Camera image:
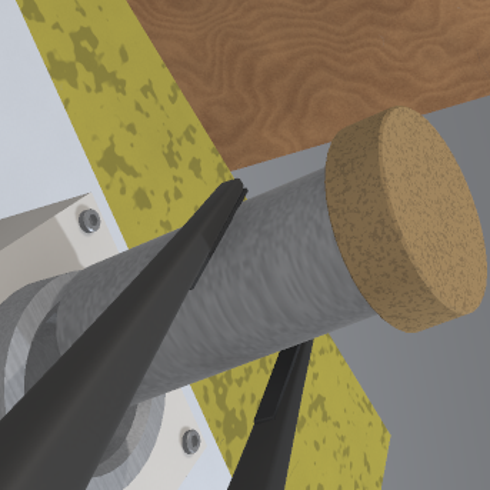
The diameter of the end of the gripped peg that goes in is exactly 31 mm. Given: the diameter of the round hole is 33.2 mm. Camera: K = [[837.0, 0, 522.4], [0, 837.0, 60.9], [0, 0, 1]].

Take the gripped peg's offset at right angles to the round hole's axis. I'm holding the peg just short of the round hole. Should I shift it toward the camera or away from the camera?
I should shift it toward the camera.
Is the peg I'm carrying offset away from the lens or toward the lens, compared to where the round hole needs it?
It's offset away from the lens.
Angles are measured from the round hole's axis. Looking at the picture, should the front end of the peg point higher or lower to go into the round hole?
higher
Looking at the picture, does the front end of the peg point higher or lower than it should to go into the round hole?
lower
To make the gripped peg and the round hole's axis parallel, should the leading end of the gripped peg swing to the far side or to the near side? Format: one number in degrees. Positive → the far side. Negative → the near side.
-4
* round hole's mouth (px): (94, 380)
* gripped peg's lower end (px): (116, 332)
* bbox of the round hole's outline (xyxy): [32, 301, 146, 466]
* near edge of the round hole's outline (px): (33, 398)
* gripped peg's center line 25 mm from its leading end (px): (211, 295)
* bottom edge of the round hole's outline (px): (106, 463)
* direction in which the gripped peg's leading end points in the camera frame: [-0.90, 0.38, 0.21]
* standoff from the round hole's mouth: 4 mm
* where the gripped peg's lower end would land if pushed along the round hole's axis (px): (100, 337)
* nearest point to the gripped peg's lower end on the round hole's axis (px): (111, 376)
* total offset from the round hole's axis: 9 mm
